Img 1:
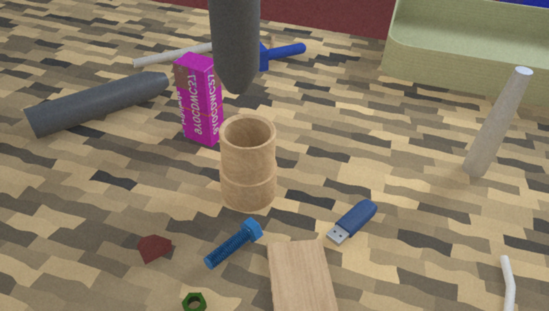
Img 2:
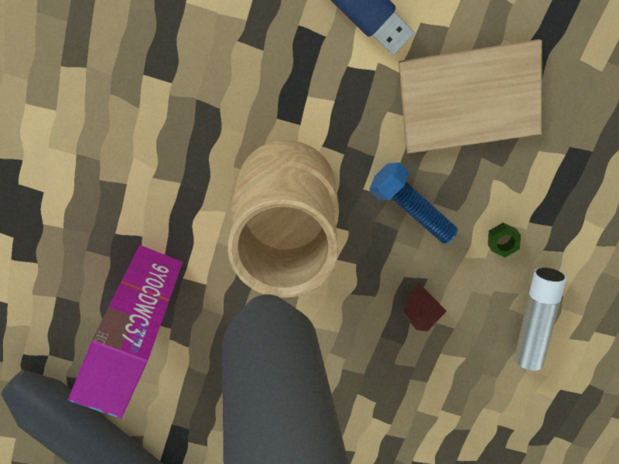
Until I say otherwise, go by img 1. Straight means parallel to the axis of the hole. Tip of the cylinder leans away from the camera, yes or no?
Yes
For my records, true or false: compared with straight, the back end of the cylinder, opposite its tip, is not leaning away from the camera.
True
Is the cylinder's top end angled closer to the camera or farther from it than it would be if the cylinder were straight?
It's angled closer to the camera.
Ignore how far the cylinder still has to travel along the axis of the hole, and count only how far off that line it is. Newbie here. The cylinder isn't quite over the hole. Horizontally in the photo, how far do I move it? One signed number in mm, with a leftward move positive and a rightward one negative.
-5.9 mm
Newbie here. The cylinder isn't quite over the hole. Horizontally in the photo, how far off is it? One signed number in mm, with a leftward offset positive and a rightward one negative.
+5.9 mm
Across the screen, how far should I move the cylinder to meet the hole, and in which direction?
5.9 mm to the right
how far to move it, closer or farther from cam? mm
closer, 5.4 mm
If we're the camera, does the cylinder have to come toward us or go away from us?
toward us
